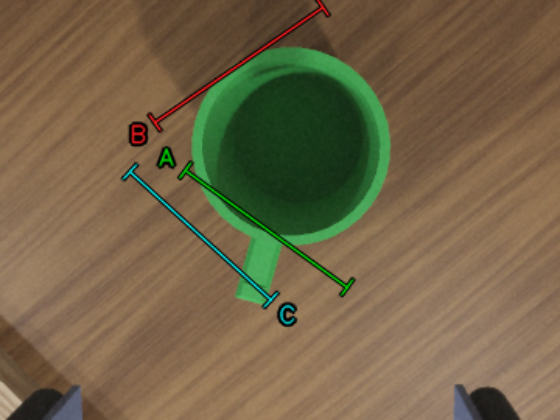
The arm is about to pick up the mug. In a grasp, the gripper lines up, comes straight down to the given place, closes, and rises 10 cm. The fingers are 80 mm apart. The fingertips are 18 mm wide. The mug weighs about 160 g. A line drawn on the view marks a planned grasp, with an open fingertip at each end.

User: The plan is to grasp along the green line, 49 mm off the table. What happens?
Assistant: It's held firmly, and lifts cleanly.
